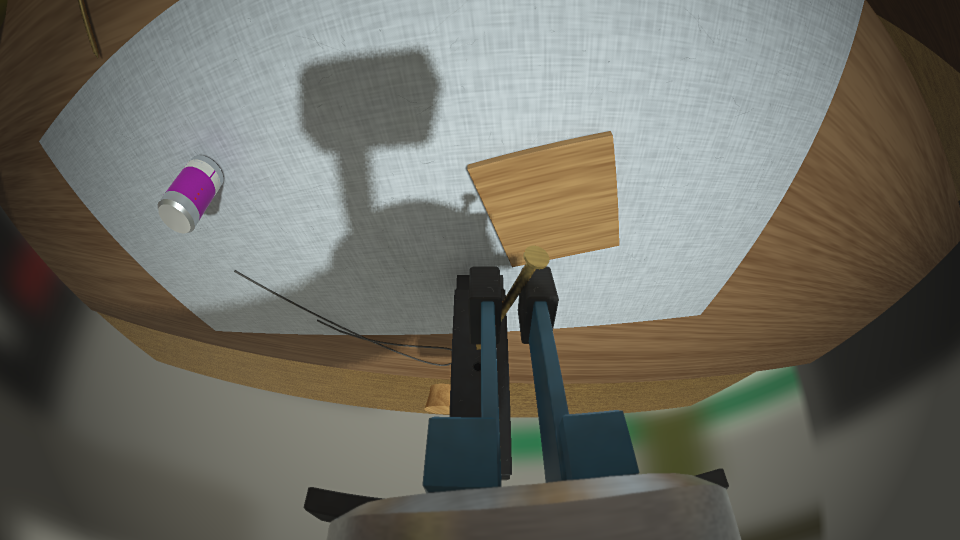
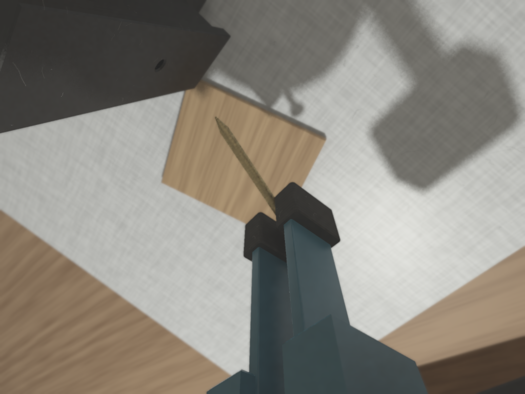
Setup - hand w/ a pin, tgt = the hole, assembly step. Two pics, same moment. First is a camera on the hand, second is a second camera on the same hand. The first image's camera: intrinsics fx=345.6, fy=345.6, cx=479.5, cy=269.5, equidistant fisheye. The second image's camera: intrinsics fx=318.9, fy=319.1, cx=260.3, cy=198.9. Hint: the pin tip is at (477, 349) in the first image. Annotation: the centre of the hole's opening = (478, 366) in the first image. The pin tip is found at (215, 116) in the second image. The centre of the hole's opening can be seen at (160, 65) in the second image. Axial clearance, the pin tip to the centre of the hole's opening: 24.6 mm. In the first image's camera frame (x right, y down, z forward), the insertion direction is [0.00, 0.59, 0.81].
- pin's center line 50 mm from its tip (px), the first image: (512, 295)
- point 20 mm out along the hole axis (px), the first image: (477, 352)
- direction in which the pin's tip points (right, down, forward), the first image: [-0.25, 0.56, 0.79]
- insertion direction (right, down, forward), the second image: [-0.73, -0.67, -0.11]
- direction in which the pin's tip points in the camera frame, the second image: [-0.55, -0.81, -0.21]
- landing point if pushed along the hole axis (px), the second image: (159, 64)
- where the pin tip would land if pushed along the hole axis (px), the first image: (477, 367)

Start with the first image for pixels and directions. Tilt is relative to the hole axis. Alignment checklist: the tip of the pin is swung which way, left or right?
left

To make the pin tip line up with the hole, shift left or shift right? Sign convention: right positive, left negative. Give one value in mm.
0.3

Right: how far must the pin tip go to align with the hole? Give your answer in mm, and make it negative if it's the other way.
0.3

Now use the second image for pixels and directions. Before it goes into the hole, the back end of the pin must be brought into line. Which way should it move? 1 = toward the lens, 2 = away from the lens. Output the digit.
1
